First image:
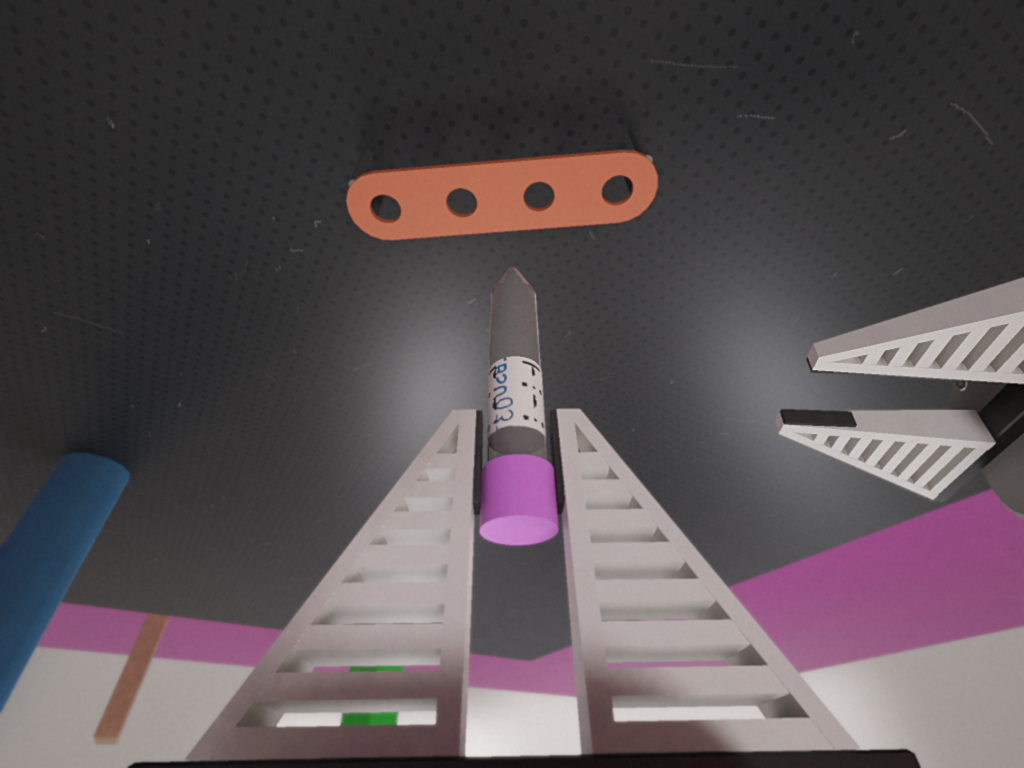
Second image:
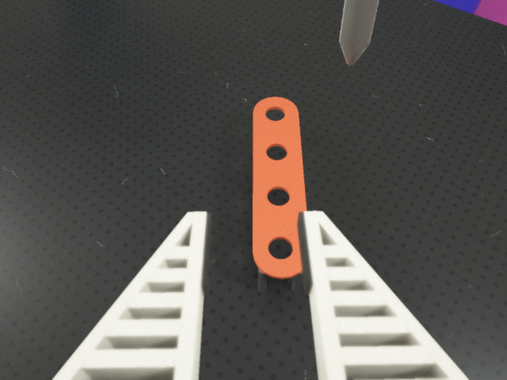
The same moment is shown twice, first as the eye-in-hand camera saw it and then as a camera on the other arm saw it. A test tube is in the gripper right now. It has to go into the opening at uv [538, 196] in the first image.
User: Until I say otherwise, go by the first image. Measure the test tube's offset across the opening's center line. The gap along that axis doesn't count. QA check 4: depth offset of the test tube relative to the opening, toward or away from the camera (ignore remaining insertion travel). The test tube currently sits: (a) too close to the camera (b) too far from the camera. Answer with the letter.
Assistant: a

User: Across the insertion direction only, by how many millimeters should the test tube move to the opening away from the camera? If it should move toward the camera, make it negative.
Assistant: +26 mm

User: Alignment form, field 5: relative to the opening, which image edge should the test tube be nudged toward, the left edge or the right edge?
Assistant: Right edge

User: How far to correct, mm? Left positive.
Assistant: -11 mm

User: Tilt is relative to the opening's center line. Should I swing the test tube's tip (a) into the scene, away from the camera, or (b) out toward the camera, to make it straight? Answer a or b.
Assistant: a

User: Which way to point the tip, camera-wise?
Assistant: Away from the camera.
